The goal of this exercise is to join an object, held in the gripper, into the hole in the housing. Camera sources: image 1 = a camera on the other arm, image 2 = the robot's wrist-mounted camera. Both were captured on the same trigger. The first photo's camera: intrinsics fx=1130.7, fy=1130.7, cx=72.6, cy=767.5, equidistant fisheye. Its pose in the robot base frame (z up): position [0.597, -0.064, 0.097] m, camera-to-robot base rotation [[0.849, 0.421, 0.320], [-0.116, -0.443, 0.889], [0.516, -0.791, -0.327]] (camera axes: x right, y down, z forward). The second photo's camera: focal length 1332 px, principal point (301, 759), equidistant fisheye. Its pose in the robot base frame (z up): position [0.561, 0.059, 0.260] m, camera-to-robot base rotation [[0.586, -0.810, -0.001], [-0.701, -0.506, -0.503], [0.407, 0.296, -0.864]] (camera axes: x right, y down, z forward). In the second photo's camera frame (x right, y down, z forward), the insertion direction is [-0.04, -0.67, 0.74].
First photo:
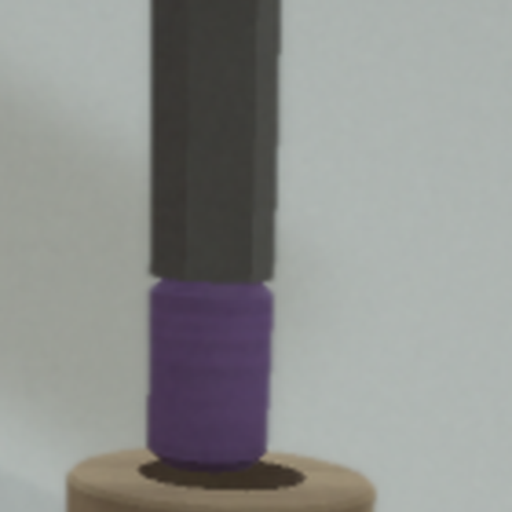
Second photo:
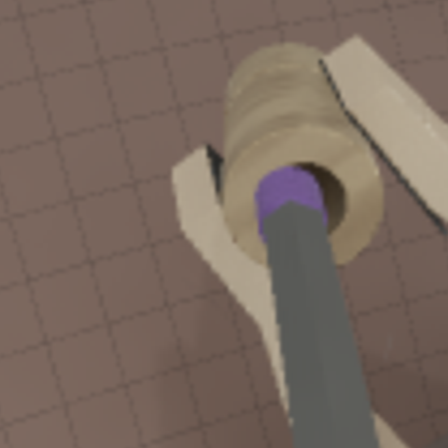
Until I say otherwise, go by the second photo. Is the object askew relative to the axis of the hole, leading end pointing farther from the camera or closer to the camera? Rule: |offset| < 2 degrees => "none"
closer
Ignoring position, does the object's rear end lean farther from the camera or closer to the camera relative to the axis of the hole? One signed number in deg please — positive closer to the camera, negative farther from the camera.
-3
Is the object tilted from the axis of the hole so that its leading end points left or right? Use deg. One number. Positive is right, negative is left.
-2
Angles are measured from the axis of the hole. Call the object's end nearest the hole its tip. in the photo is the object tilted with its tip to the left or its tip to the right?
left
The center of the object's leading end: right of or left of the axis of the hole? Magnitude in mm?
left, 2.0 mm
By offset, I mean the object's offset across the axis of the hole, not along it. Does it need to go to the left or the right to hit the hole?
right
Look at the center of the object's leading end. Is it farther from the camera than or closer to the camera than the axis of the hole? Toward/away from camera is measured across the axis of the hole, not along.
closer
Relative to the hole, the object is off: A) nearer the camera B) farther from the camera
A
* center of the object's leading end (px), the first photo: (206, 460)
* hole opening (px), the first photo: (221, 472)
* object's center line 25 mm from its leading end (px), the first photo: (215, 112)
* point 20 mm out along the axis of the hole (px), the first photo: (229, 187)
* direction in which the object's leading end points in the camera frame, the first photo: [0.00, 0.87, 0.50]
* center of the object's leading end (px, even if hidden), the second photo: (287, 194)
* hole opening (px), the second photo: (303, 203)
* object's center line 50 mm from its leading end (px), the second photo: (319, 363)
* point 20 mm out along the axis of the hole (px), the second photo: (310, 253)
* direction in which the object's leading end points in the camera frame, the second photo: [-0.08, -0.71, 0.70]
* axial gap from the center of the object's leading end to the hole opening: 0.3 mm
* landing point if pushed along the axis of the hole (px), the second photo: (286, 193)
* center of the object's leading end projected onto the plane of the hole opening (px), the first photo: (206, 465)
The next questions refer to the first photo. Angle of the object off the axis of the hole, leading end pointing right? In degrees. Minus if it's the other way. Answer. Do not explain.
0
